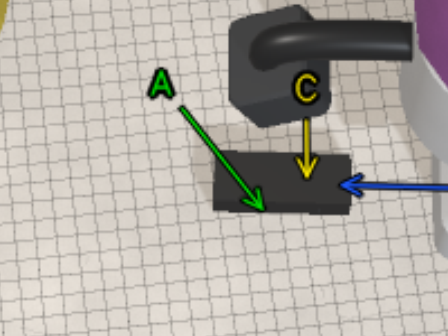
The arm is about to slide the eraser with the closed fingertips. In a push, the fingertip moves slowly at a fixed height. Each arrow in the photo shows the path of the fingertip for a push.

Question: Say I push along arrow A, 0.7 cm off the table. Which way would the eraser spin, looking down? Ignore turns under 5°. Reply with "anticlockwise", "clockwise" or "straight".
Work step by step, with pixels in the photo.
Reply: The push goes from [181, 108] to [261, 208].
In the photo, it goes mostly down.
The center of mass is at [281, 182].
The push's line passes left of the center of mass.
Pushing down, left of the center of mass, turns it counterclockwise.
Answer: anticlockwise
